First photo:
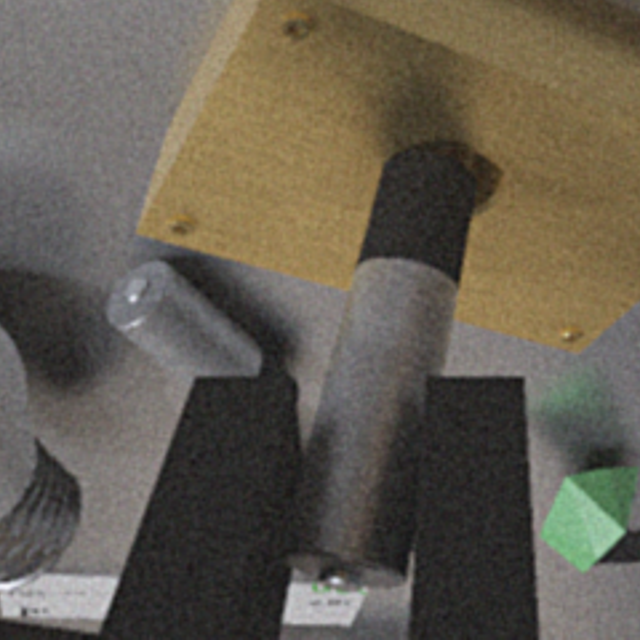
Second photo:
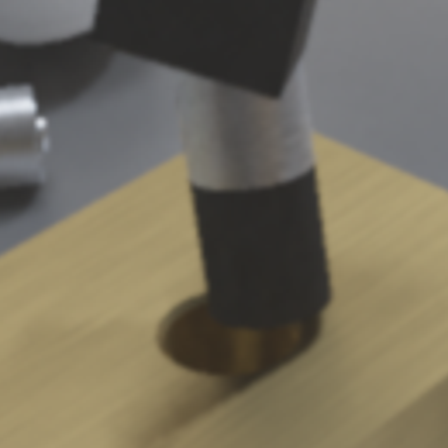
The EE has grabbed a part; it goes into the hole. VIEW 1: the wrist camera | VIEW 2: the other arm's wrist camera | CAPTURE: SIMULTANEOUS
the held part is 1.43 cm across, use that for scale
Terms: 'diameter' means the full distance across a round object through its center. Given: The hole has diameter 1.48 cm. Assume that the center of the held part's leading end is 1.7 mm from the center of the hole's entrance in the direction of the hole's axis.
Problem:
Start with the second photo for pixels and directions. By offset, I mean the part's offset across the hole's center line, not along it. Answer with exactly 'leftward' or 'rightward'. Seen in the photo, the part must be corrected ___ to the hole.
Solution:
leftward
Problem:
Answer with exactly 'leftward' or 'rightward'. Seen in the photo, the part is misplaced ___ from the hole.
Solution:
rightward
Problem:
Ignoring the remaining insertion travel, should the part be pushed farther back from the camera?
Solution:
No.
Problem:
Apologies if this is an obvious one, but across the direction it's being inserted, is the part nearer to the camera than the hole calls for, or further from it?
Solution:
further
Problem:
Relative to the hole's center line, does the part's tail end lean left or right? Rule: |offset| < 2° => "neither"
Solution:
Left
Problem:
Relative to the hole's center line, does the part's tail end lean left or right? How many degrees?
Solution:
4° left
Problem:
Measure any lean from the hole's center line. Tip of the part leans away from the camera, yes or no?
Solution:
No
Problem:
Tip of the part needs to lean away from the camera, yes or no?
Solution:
Yes
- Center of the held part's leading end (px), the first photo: (430, 176)
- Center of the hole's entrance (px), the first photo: (451, 186)
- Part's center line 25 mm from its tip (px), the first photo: (392, 344)
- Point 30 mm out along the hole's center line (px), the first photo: (458, 375)
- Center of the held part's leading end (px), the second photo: (271, 306)
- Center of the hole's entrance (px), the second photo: (228, 330)
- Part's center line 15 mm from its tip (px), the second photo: (253, 183)
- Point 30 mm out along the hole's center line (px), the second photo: (212, 102)
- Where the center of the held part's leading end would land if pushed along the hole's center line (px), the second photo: (272, 318)
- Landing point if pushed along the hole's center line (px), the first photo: (429, 168)
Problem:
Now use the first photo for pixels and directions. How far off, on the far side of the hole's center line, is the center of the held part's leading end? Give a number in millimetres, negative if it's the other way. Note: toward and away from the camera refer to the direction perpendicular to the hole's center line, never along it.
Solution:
-4.3
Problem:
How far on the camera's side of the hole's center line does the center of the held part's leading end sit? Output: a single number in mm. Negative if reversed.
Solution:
+4.3
